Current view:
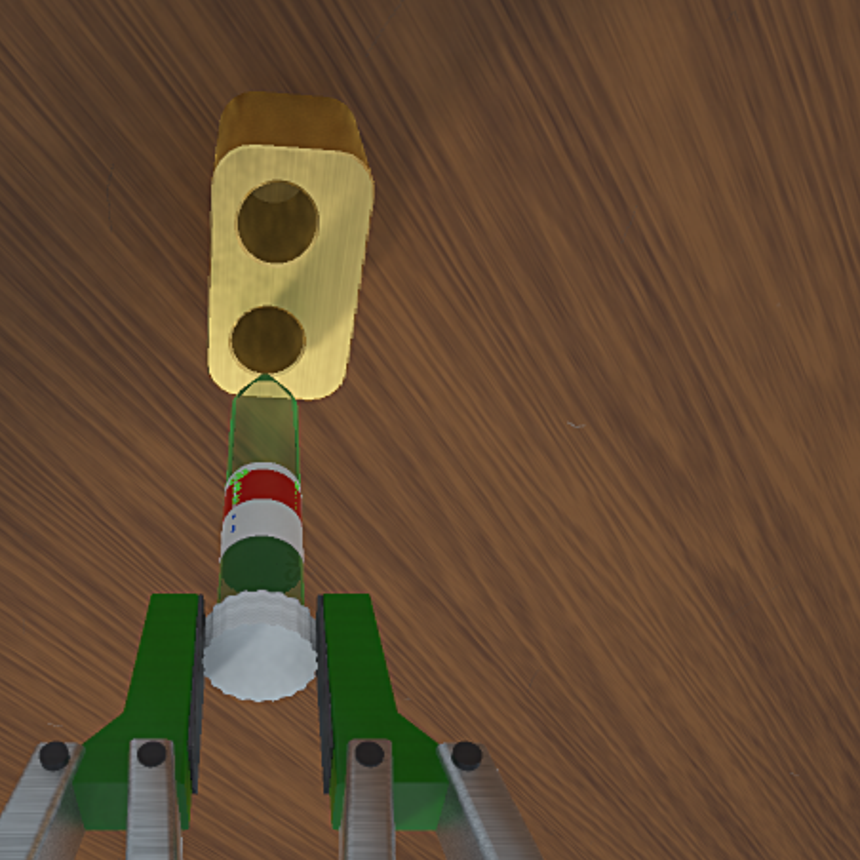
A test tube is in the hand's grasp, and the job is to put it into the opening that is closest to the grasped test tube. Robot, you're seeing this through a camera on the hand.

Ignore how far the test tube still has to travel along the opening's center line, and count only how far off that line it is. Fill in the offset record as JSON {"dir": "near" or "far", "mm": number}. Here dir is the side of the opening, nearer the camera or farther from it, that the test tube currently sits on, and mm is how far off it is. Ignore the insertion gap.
{"dir": "far", "mm": 5.8}

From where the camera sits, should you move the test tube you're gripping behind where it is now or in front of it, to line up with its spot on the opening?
In front
